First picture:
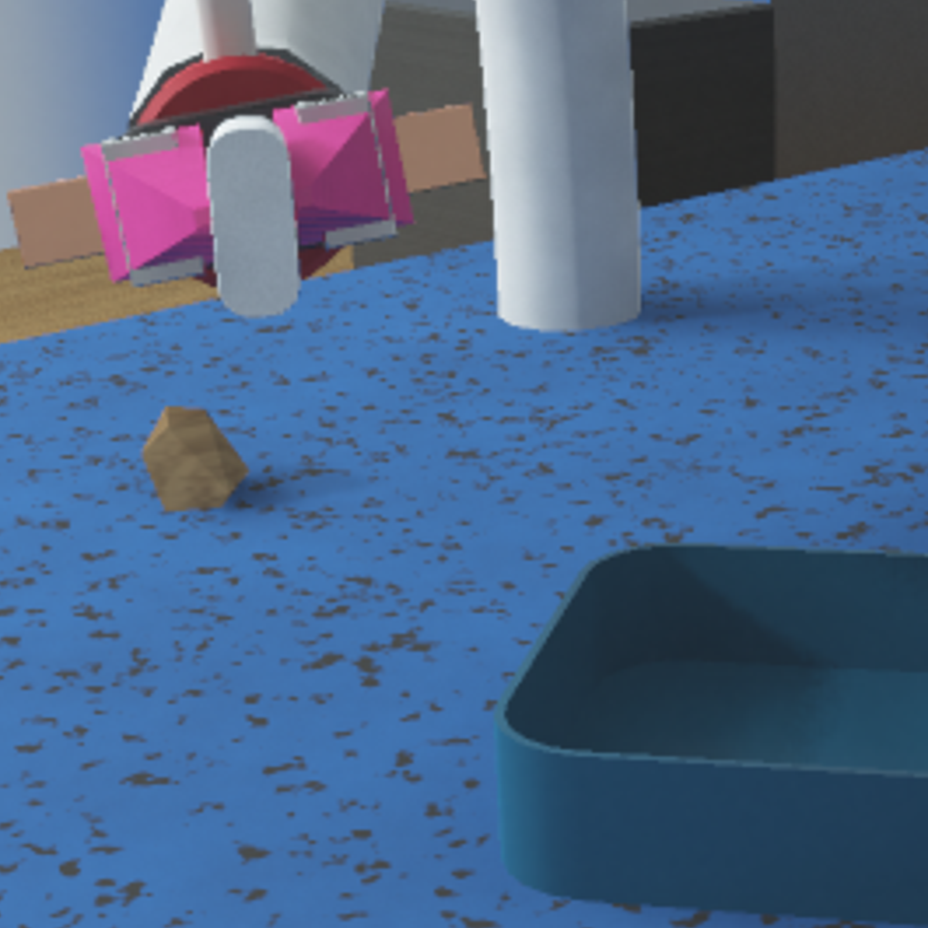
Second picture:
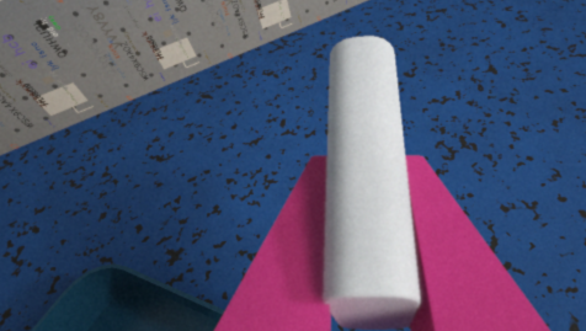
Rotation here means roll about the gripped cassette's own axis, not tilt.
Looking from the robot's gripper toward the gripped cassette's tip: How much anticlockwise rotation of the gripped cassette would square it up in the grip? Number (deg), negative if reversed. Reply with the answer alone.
-6.8

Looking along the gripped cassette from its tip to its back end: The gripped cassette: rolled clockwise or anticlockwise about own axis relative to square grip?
Clockwise

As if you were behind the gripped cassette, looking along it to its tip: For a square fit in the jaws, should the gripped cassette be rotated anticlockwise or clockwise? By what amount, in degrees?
Clockwise, 6.8°

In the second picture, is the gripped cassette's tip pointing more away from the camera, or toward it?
Away

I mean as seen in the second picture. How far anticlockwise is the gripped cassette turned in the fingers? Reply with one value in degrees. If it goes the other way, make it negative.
6.8
